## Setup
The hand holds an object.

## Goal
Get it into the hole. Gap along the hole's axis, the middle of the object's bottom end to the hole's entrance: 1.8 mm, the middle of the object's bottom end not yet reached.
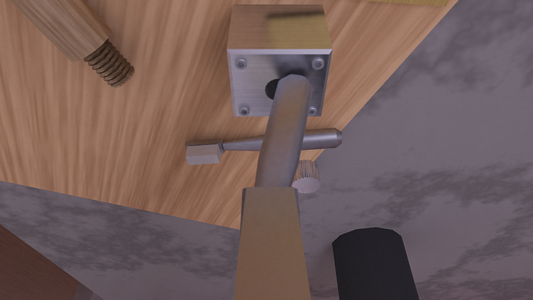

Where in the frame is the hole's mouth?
(284, 90)
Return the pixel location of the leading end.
(296, 79)
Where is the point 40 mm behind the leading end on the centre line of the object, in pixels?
(278, 161)
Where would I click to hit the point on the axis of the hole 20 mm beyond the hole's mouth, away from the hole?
(286, 121)
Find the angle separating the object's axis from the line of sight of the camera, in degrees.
48.7 degrees
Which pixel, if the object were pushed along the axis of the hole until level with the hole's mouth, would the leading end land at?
(296, 77)
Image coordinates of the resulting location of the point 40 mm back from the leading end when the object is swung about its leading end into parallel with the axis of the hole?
(303, 151)
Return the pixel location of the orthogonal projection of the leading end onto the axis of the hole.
(284, 92)
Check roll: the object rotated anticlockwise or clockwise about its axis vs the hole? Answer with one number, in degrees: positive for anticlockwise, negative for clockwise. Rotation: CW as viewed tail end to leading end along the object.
0.0
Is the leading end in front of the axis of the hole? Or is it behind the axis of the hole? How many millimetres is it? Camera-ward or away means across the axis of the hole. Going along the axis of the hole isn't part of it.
in front, 6.4 mm
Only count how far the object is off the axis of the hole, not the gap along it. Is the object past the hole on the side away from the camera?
No
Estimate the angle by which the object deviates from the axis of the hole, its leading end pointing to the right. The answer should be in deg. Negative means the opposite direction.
13.6
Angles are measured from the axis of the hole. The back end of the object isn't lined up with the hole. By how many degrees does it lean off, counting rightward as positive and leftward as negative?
-13.6°
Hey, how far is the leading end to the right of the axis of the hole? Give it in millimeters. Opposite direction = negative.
5.6
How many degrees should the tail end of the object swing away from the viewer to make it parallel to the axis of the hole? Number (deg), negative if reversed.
-9.6
